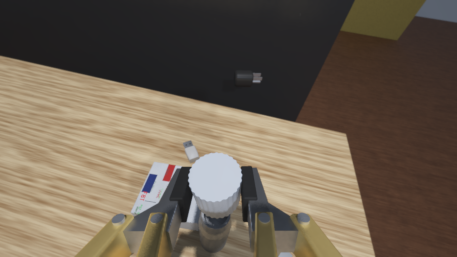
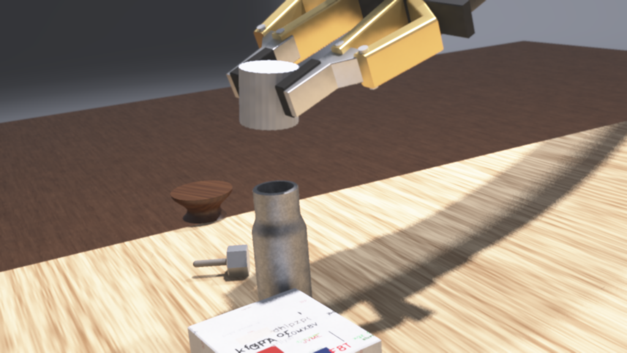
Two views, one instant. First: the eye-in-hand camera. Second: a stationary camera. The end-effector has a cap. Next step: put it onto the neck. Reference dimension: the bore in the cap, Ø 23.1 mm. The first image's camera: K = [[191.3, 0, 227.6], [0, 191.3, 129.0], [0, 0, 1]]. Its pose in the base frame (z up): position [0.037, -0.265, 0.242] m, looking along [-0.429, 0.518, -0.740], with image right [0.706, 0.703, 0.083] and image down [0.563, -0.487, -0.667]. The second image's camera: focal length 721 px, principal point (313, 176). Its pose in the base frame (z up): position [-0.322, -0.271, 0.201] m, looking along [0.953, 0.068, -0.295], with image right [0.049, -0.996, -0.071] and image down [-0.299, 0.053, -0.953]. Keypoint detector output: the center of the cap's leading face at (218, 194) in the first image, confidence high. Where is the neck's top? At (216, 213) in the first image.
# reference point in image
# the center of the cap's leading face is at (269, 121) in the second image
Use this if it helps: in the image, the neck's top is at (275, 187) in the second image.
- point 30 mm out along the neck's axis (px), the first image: (217, 196)
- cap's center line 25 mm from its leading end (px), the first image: (215, 175)
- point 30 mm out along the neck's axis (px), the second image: (269, 126)
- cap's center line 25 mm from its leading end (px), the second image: (268, 68)
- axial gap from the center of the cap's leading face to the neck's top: 3.2 cm
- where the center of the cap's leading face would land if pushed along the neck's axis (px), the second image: (274, 187)
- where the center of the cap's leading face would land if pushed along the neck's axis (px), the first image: (216, 212)
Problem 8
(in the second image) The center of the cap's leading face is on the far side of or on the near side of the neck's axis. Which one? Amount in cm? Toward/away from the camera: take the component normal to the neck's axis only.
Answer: 0.0 cm
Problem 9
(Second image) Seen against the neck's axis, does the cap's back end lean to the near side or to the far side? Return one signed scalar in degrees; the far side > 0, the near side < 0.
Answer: -4
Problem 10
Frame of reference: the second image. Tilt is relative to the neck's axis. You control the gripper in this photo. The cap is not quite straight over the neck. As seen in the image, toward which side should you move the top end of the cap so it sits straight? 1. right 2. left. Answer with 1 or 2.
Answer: 2
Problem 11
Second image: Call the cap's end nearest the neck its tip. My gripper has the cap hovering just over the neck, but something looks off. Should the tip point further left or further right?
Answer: Further right.
